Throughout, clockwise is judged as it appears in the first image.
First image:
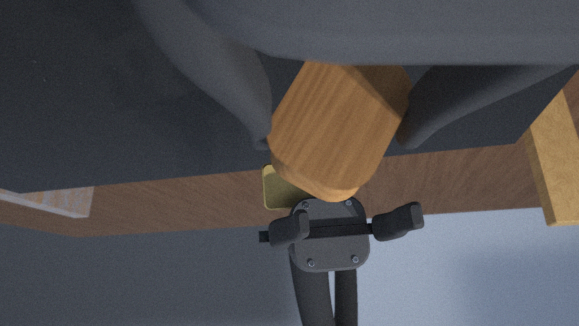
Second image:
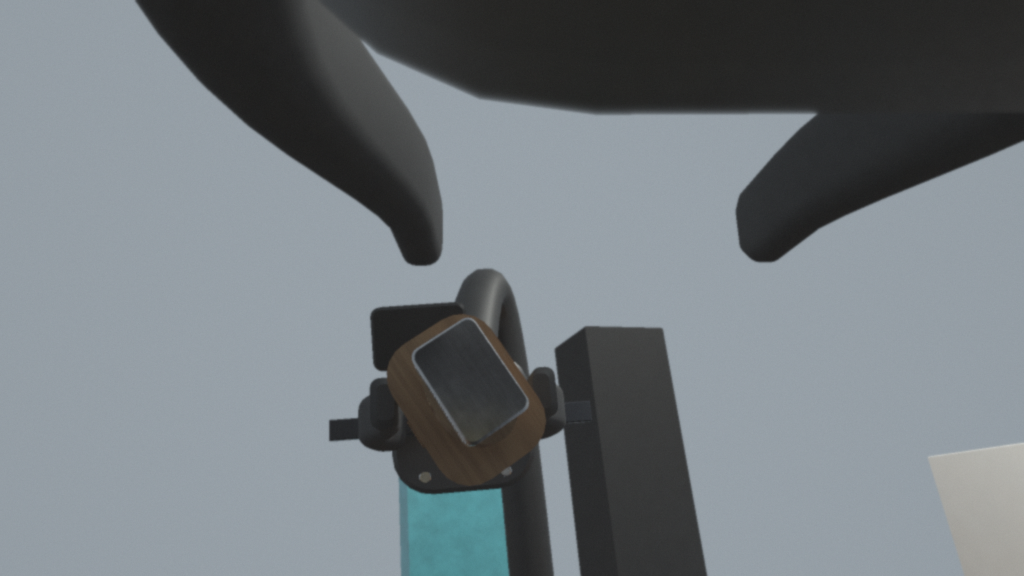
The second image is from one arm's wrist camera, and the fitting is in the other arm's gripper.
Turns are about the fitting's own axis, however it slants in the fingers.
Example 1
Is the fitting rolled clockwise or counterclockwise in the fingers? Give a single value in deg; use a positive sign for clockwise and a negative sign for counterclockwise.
+30
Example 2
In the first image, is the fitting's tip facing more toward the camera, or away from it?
Away
